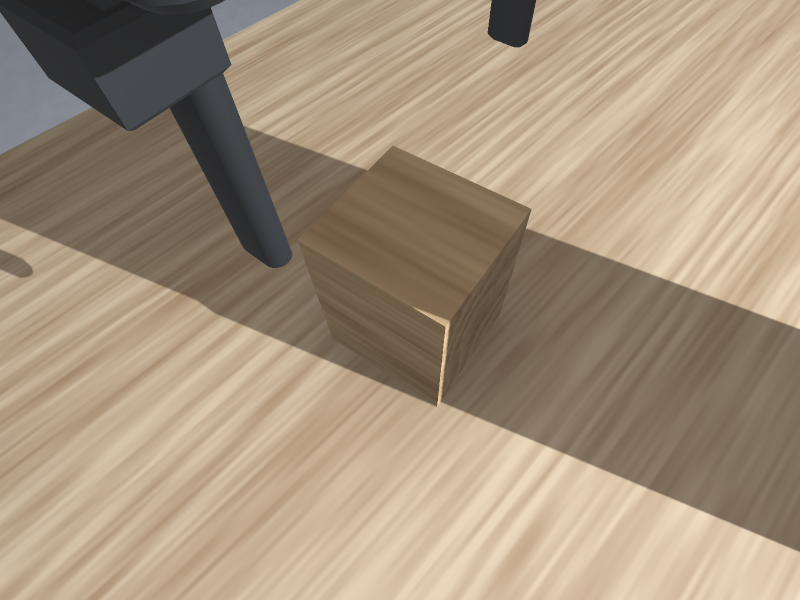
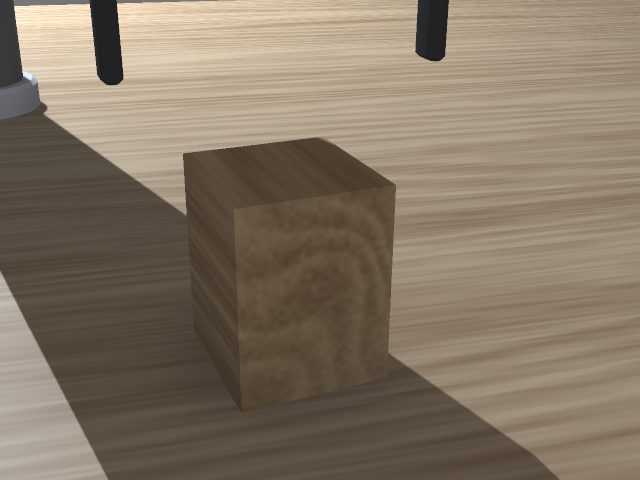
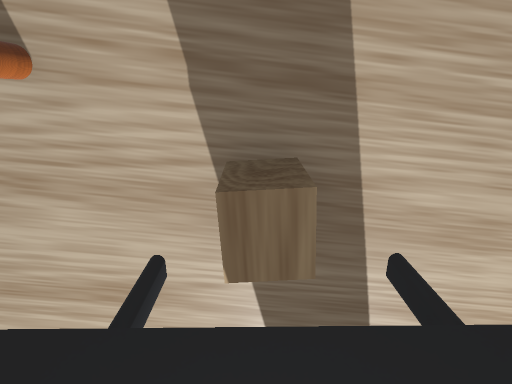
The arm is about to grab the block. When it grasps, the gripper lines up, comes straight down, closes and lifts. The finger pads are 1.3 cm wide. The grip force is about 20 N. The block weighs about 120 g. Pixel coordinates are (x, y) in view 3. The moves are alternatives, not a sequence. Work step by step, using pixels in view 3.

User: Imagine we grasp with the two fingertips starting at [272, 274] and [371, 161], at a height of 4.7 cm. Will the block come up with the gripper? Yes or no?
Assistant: Way in: clear.
The fingers overlap it by 2.3 cm from their tips.
They meet a corner or a slope.
That's too steep for friction to hold.
Answer: No

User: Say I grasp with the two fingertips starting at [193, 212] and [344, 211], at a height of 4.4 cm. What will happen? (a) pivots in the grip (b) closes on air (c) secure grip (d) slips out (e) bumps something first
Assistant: Way in: clear.
The fingers overlap it by 2.7 cm from their tips.
Width at the pads: 5.2 cm
Once gripped, the pads press on it head-on.
Weight: about 120 g
Center of mass: [265, 212], 0.5 cm horizontally from the middle of where it's gripped
The pads can hold that.
Answer: c

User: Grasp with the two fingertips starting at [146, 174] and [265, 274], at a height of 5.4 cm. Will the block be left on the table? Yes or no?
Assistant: Way in: clear.
The fingers overlap it by 1.6 cm from their tips.
They meet a corner or a slope.
That's too steep for friction to hold.
Answer: Yes
